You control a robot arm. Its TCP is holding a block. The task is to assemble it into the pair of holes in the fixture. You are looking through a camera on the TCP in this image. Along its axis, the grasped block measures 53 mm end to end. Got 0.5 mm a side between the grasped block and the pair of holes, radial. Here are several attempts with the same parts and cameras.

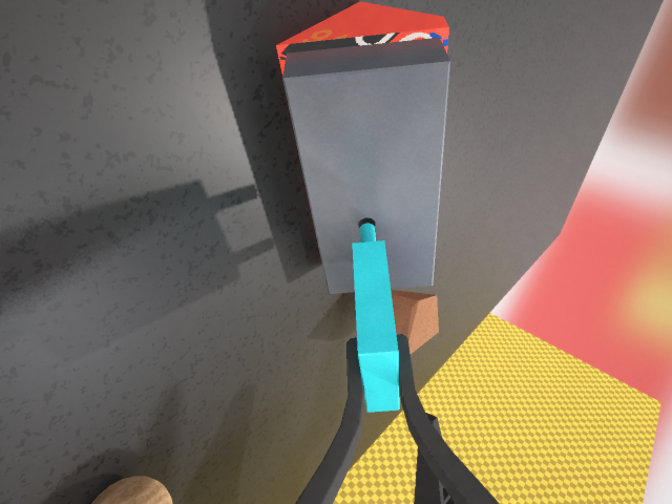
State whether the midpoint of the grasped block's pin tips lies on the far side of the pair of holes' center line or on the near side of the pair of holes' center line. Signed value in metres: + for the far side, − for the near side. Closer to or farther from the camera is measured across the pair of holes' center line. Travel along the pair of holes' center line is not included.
0.0000
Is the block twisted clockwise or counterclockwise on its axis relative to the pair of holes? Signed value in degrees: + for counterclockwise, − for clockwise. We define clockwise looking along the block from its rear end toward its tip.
0
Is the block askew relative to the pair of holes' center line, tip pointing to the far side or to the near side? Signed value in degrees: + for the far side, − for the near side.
0
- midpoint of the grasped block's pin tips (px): (369, 250)

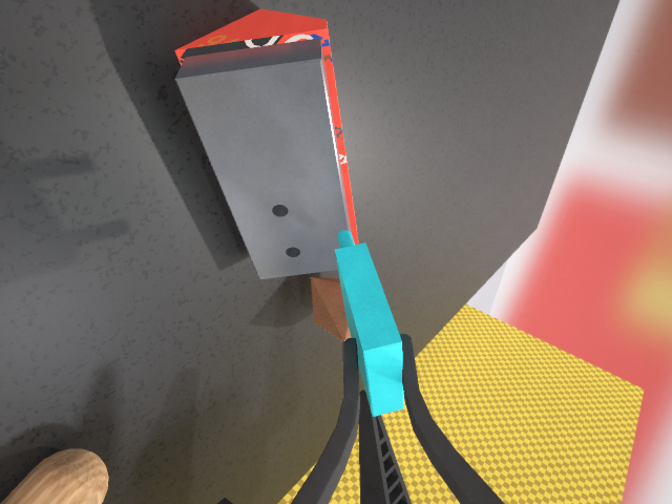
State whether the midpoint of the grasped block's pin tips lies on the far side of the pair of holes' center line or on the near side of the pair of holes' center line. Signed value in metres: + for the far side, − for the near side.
-0.0041
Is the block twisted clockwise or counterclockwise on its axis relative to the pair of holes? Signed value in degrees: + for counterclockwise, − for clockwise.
-1
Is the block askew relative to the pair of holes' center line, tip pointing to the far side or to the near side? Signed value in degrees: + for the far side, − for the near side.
4
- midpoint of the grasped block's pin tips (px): (347, 258)

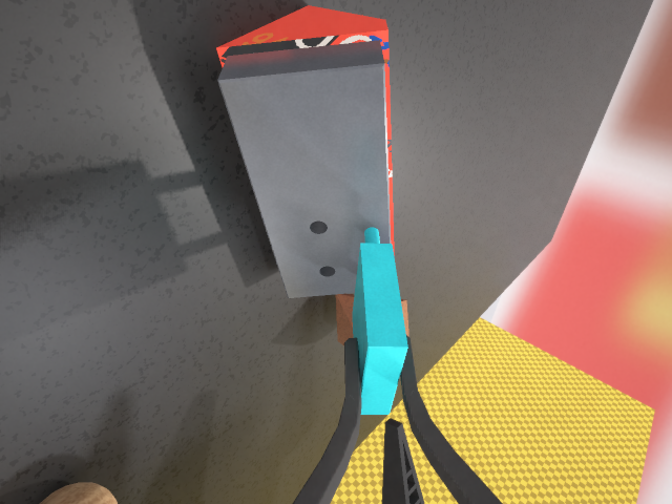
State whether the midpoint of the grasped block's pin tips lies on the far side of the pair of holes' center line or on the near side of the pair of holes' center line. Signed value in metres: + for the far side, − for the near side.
0.0026
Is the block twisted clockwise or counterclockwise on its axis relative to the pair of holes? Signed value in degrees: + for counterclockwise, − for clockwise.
-9
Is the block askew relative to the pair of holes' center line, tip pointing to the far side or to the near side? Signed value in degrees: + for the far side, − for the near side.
3
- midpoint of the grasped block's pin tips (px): (368, 255)

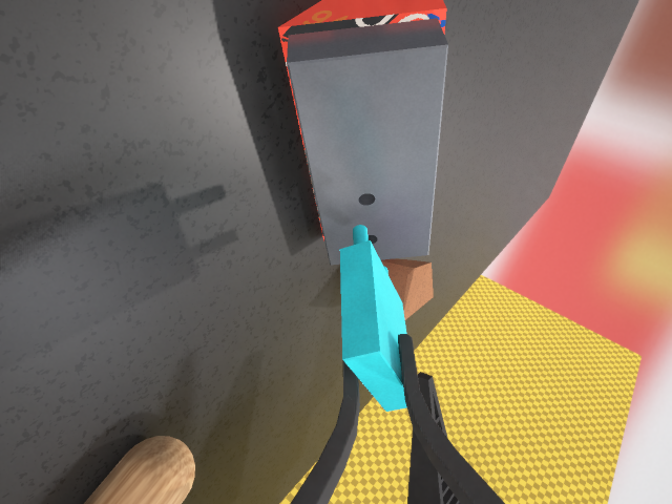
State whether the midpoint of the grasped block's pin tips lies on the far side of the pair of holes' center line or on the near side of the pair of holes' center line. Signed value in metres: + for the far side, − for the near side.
0.0000
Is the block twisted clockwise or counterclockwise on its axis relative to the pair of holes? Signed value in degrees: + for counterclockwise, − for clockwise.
16
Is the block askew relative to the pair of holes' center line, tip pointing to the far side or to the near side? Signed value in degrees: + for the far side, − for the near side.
5
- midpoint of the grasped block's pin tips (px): (370, 250)

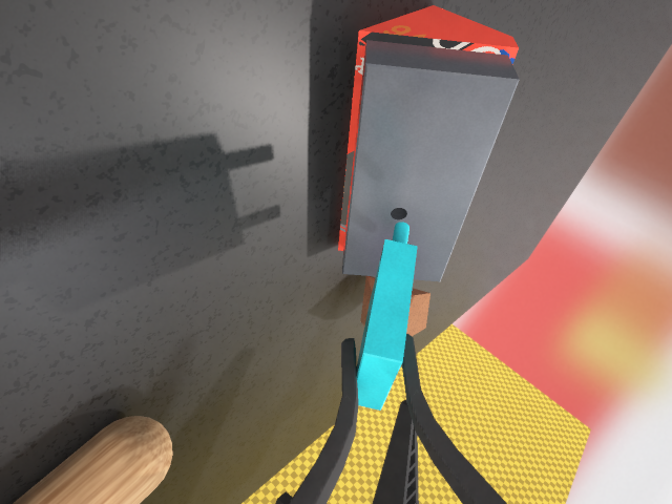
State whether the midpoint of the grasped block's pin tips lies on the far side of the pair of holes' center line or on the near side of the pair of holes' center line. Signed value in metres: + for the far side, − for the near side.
-0.0060
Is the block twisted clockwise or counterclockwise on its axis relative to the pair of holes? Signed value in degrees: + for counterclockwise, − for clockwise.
-1
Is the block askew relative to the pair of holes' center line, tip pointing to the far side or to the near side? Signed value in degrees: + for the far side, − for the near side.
-1
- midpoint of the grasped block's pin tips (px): (396, 247)

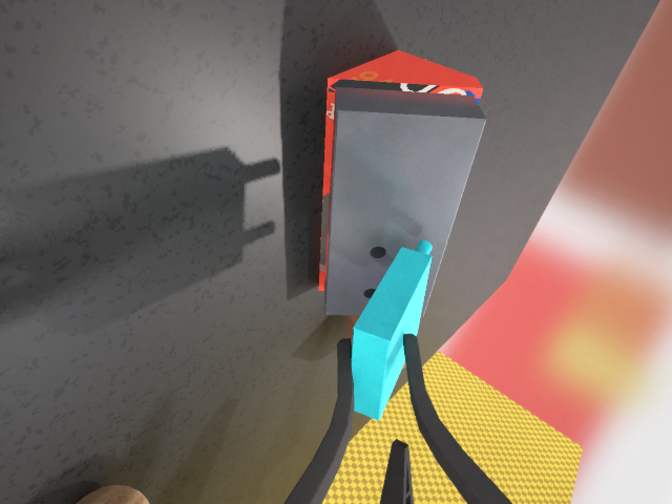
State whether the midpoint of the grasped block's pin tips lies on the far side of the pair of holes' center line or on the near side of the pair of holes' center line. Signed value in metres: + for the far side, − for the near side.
-0.0034
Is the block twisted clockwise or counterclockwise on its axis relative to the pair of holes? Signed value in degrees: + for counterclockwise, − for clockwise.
4
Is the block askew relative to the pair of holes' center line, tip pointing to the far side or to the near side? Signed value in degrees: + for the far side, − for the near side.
13
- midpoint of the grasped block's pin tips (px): (421, 270)

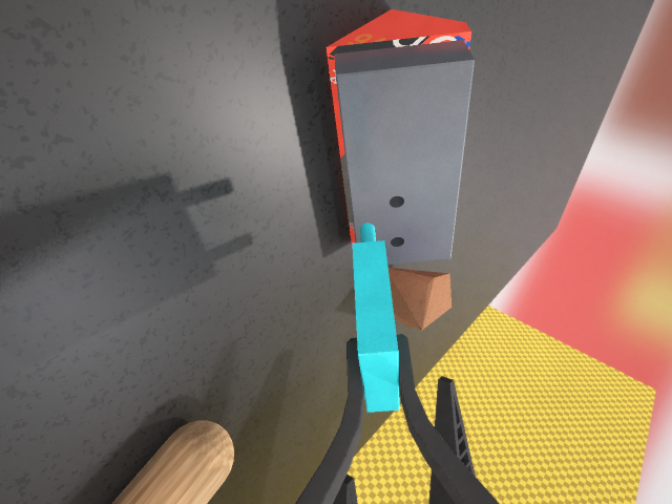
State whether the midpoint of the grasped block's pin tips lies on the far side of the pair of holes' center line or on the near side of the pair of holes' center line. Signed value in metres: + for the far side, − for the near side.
-0.0118
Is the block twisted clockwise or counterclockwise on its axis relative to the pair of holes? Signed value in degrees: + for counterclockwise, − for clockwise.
0
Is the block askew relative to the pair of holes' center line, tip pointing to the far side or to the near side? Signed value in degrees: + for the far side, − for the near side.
0
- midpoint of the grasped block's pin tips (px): (369, 250)

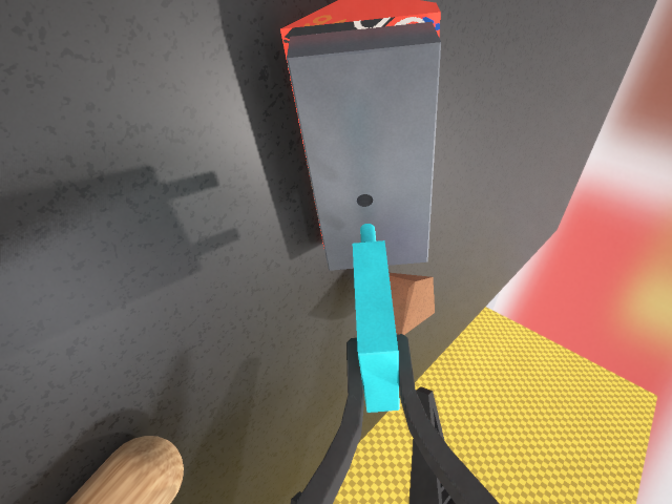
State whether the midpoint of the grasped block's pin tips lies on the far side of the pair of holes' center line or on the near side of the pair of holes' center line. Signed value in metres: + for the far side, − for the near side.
-0.0003
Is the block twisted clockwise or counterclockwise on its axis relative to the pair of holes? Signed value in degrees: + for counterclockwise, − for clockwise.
0
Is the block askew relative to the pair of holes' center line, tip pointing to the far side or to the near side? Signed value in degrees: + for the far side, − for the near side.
0
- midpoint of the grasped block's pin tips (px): (369, 250)
